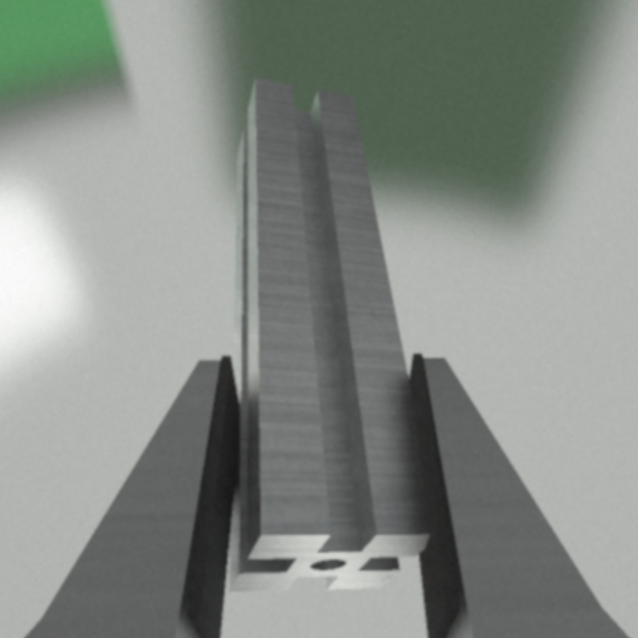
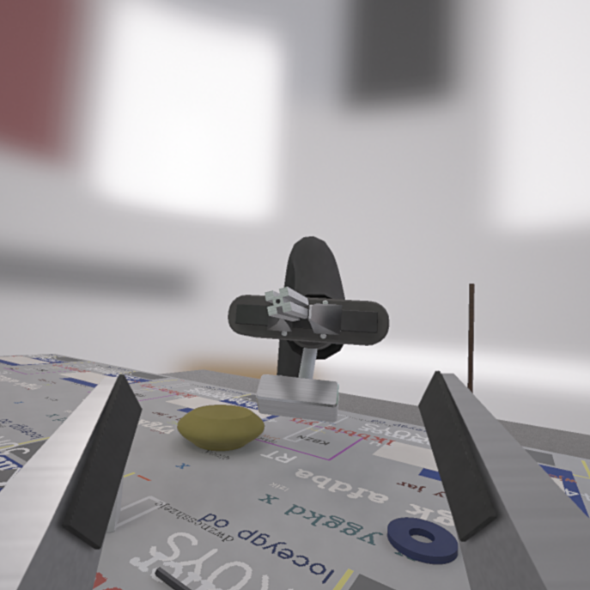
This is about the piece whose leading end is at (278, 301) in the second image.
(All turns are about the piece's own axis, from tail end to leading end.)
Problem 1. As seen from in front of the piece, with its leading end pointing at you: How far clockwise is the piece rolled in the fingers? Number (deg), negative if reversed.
-16
